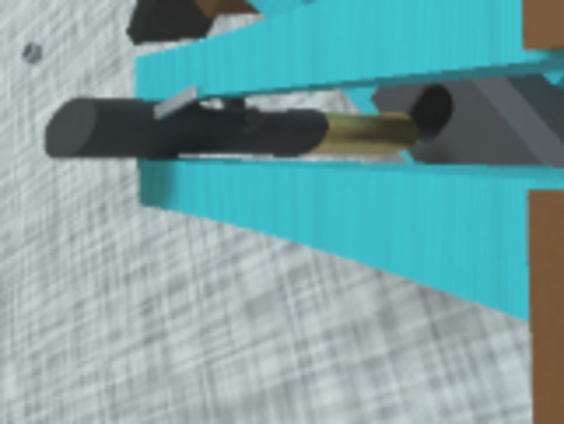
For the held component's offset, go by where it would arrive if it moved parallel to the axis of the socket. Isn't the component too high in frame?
No

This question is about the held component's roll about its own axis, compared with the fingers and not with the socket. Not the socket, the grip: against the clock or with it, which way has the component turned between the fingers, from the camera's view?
against

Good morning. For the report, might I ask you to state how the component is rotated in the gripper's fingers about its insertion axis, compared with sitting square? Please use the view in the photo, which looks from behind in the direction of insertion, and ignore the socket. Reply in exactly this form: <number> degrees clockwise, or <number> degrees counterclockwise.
15 degrees counterclockwise

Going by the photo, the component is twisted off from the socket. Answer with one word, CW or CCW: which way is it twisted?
CW

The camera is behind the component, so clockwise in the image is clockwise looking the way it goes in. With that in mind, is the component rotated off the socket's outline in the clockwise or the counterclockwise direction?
It's rotated off in the clockwise direction.

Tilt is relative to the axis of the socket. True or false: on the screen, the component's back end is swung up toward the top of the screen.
True

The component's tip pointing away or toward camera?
away

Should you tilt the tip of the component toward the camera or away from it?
toward

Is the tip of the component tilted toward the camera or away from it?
away
